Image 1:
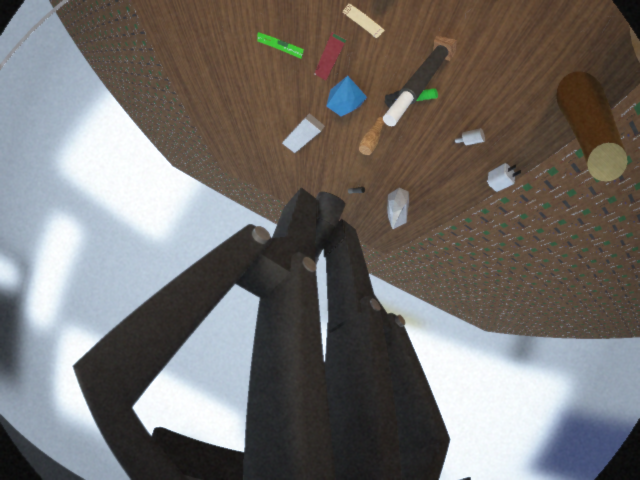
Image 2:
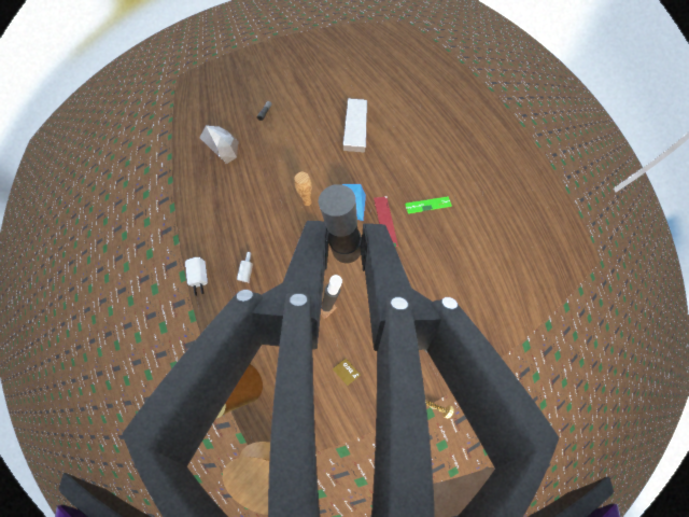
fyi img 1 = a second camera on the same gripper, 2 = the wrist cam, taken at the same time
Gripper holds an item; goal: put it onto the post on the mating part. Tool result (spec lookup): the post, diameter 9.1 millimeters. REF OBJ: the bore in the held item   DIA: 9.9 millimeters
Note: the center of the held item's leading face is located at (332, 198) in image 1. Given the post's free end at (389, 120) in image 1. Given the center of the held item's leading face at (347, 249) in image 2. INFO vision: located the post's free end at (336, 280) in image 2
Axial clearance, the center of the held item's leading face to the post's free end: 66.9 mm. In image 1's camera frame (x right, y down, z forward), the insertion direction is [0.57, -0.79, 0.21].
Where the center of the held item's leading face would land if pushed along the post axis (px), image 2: (335, 281)
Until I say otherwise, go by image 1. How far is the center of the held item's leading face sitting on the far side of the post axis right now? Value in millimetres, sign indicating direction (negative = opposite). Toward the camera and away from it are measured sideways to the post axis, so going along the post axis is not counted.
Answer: -0.1
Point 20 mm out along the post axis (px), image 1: (375, 139)
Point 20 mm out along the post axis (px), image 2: (338, 273)
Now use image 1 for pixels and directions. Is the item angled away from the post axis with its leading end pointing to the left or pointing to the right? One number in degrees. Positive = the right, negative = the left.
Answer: -11
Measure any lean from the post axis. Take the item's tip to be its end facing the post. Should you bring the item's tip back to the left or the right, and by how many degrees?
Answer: The right, 11°
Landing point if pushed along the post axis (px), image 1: (389, 120)
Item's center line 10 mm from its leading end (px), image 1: (324, 216)
